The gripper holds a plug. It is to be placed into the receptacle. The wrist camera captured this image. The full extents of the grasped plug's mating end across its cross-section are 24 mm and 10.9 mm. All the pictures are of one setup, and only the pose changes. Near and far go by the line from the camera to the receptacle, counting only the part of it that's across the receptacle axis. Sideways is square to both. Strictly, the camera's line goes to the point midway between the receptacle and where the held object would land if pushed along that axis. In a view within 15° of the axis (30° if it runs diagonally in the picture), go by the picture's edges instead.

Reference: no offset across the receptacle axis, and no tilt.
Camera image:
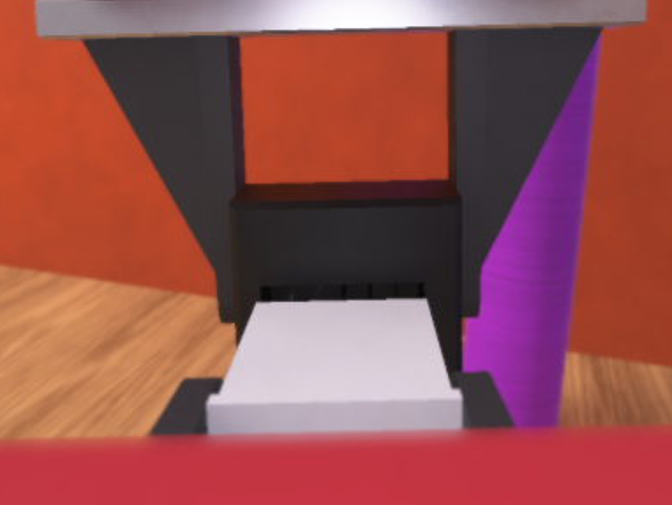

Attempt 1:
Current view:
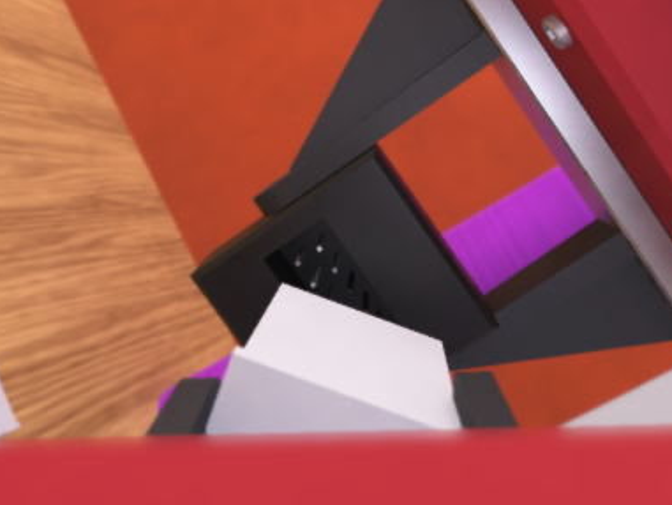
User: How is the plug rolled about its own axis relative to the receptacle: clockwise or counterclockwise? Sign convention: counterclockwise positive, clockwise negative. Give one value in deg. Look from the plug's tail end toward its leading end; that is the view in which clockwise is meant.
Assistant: 35
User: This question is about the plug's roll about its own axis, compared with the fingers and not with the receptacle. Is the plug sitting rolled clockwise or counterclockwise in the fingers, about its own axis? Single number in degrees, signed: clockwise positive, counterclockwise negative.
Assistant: 21
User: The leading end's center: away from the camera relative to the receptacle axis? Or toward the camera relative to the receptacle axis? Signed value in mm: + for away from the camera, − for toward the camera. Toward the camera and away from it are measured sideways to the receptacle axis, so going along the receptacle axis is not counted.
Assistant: 3.1
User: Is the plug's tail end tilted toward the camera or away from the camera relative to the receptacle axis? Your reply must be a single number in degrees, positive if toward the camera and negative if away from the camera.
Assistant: 2
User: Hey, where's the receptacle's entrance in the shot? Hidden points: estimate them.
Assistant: (338, 301)
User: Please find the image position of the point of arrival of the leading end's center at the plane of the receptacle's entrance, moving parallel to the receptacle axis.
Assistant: (350, 322)
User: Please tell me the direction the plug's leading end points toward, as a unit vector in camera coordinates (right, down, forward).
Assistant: [0.04, -0.07, 1.00]
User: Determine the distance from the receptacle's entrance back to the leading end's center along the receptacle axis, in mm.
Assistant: 10.0 mm

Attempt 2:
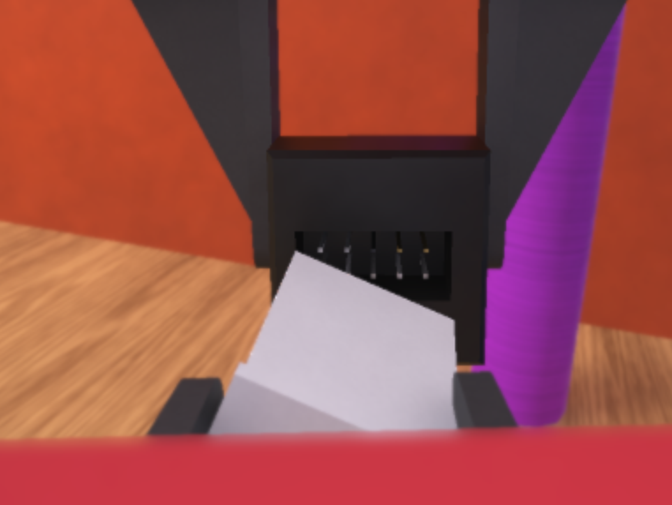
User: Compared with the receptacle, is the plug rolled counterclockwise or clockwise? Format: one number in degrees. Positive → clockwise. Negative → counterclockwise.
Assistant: 24
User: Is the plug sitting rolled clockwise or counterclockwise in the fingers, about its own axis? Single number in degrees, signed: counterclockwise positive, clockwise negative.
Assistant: -25
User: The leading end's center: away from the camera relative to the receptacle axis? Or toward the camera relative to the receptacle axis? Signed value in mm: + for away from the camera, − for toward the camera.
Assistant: 3.0
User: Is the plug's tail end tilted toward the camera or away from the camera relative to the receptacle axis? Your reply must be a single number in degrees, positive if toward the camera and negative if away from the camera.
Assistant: -7
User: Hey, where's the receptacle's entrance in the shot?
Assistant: (373, 266)
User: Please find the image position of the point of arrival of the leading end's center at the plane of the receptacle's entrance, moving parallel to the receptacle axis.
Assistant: (361, 284)
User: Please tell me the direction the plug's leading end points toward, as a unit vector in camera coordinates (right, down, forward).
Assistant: [0.10, -0.29, 0.95]
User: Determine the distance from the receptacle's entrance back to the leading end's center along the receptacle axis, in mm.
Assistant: 12.3 mm

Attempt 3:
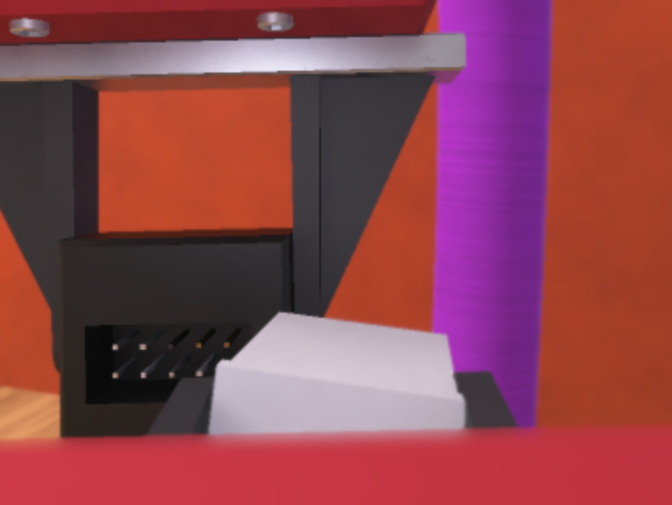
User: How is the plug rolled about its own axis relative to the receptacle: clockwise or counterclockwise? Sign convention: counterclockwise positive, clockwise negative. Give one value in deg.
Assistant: -8
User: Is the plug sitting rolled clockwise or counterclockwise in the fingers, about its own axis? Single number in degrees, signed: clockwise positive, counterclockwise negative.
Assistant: 8
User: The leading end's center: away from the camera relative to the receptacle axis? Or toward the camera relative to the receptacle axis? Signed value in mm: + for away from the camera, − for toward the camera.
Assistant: -14.4
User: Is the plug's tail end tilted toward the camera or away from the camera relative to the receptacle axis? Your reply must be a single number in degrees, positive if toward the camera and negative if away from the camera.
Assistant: -2
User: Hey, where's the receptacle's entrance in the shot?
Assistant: (168, 363)
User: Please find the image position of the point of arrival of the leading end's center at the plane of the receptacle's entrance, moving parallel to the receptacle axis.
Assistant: (357, 354)
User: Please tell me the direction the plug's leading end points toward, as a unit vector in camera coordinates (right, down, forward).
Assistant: [0.08, 0.03, 1.00]
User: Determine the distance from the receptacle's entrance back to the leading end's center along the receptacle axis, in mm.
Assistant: 3.7 mm

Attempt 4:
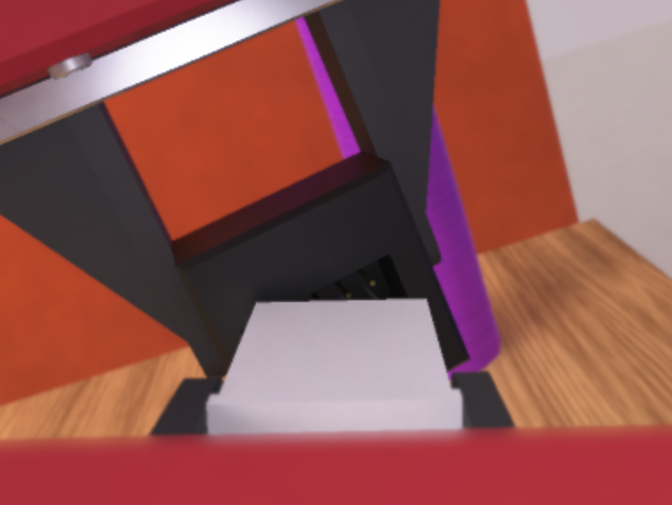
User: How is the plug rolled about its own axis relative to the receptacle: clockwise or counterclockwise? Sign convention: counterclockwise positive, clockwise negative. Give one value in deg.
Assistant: -22
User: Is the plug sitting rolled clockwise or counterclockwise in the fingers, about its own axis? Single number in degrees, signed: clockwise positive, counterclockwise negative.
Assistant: 0
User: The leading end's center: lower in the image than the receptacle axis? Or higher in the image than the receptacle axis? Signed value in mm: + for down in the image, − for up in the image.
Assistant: -0.1
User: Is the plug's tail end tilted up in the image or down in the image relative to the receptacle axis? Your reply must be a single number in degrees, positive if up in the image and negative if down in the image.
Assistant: -1
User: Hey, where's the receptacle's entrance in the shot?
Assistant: (331, 323)
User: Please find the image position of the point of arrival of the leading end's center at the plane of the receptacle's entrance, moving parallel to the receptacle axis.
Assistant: (332, 323)
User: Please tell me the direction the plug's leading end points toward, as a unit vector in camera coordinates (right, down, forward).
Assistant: [0.00, -0.14, 0.99]
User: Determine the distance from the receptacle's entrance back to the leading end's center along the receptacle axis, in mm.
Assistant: 5.5 mm

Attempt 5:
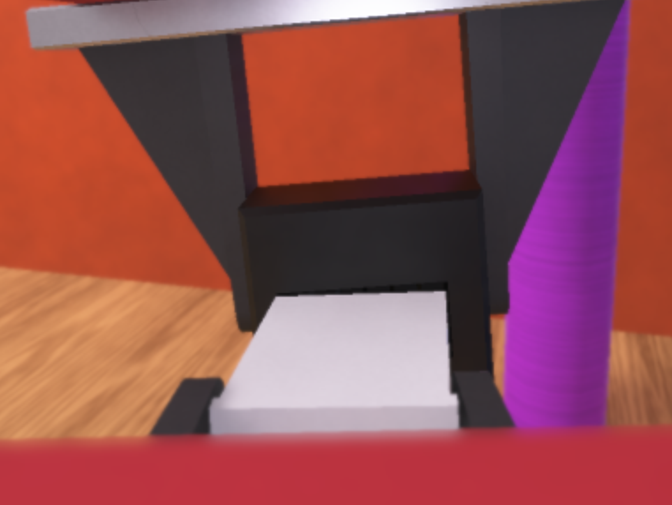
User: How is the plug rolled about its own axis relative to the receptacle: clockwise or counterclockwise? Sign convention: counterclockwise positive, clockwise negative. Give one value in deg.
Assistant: -1
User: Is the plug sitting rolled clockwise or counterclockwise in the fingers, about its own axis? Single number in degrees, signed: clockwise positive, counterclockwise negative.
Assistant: -3
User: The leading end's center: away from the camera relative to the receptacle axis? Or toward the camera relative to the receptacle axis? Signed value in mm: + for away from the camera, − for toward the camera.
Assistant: 0.1
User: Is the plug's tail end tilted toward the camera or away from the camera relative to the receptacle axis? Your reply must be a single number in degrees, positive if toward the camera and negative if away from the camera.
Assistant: -2
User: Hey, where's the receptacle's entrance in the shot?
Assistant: (364, 325)
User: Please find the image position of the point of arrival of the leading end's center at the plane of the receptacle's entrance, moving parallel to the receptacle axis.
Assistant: (362, 326)
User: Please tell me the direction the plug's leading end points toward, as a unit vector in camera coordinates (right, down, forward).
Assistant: [0.11, -0.19, 0.98]
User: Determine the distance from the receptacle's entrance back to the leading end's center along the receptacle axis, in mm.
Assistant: 1.1 mm
